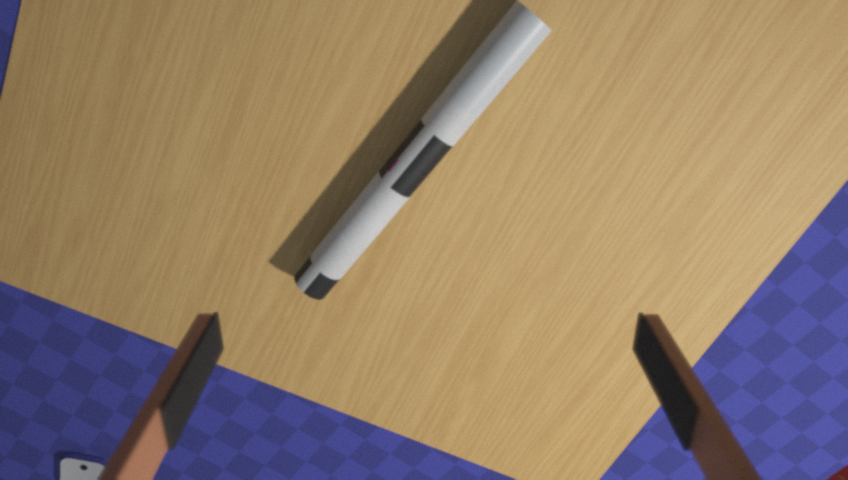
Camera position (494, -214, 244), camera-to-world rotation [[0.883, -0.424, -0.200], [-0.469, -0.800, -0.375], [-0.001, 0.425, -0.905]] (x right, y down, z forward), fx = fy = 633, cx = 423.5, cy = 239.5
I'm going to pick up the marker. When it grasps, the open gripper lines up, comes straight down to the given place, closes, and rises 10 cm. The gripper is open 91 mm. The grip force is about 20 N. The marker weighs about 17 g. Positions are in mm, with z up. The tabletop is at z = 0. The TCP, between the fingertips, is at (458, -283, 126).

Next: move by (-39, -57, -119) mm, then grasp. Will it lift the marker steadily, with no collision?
No

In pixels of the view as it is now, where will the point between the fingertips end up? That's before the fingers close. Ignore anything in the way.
(407, 311)

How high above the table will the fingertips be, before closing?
7 mm

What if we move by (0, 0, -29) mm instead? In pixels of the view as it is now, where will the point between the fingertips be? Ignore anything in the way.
(427, 269)

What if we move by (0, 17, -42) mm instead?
(398, 199)

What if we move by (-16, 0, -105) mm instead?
(388, 193)

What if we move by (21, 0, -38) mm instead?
(495, 222)
